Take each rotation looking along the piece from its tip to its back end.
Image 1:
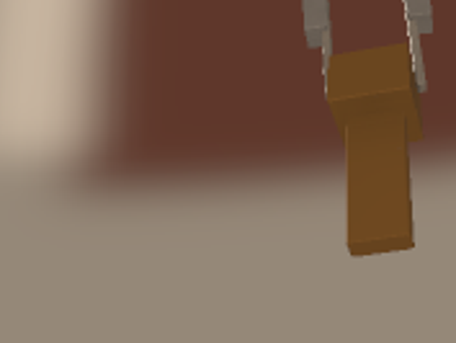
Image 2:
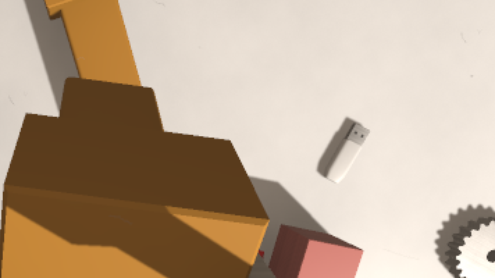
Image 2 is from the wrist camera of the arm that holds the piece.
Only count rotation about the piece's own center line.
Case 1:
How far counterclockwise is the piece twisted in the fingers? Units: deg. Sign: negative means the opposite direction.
+7
